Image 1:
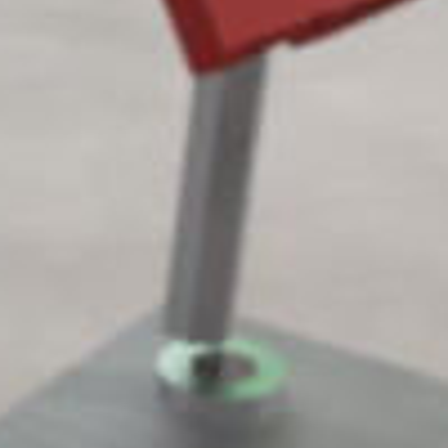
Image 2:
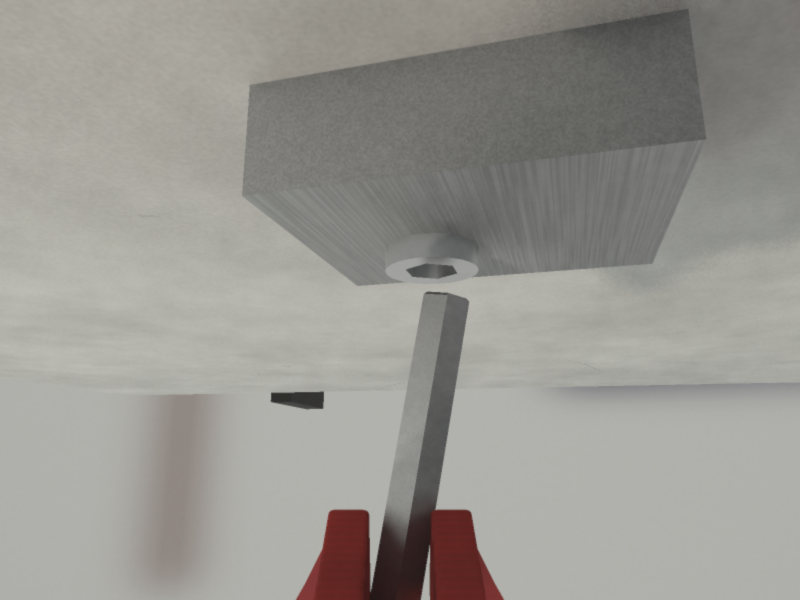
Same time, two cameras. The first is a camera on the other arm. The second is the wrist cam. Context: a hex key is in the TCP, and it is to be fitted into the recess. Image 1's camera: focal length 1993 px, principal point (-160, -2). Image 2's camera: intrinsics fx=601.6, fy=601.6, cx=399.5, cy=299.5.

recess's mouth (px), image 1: (223, 366)
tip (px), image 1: (196, 336)
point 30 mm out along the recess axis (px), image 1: (234, 111)
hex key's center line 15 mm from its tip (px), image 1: (214, 204)
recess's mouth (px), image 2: (431, 271)
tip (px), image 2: (446, 297)
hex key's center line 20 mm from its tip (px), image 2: (423, 427)
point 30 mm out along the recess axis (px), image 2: (434, 476)
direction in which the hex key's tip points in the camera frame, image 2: [0.18, -0.97, 0.19]
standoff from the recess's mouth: 3.5 mm
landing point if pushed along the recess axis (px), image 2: (445, 275)
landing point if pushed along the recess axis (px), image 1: (195, 365)
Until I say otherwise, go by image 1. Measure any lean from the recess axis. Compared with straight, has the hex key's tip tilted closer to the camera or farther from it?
Closer to the camera.
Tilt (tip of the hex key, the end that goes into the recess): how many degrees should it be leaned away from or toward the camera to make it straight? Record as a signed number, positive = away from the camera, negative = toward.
10°
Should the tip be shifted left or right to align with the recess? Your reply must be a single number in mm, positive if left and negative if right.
-3.0
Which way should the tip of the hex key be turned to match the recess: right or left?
Right
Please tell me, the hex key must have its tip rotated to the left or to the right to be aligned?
To the right.
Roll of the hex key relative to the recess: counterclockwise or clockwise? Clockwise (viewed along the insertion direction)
clockwise
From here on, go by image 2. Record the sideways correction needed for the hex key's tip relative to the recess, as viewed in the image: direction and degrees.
Left, 10°
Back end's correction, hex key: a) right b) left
a
